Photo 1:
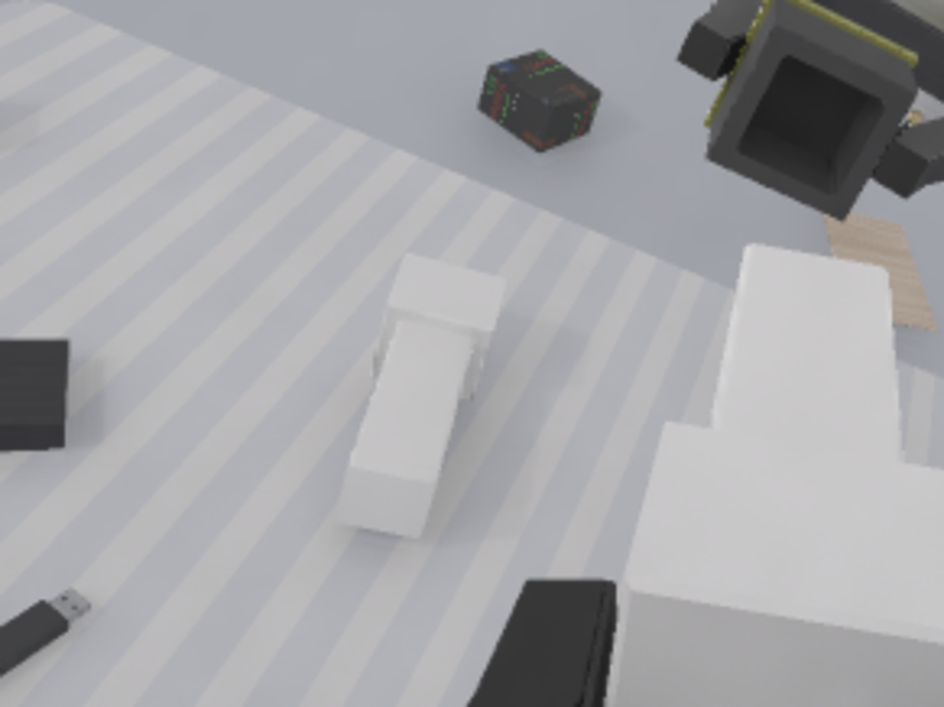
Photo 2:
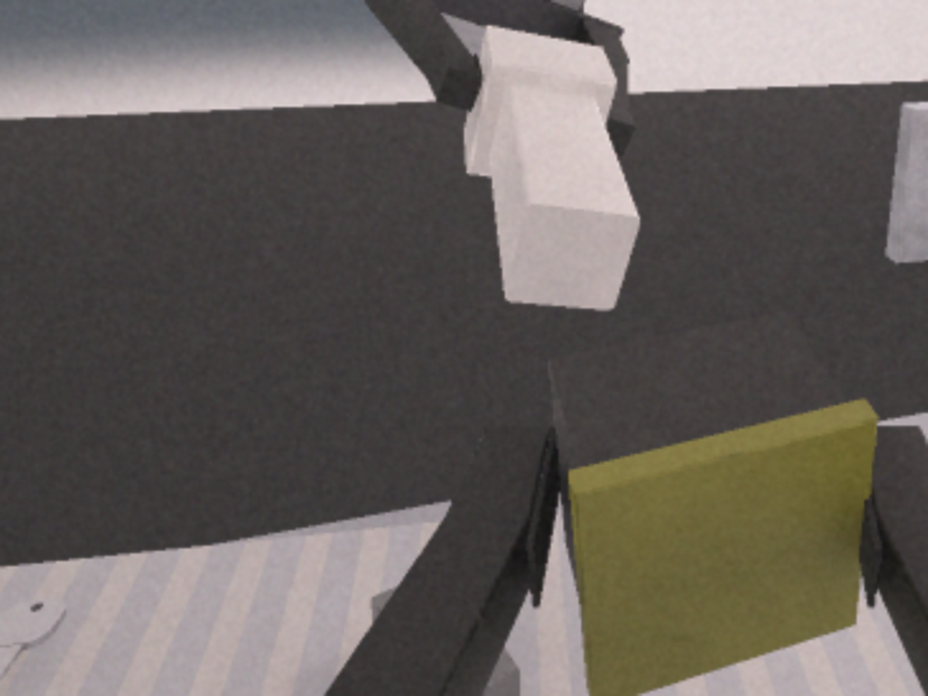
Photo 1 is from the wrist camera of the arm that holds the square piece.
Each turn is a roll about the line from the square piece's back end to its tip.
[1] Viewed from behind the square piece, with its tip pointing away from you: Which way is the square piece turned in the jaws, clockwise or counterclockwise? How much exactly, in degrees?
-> 10 degrees clockwise

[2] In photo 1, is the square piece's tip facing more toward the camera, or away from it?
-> Away

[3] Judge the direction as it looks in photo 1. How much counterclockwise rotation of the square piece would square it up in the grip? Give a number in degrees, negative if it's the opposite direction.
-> 10
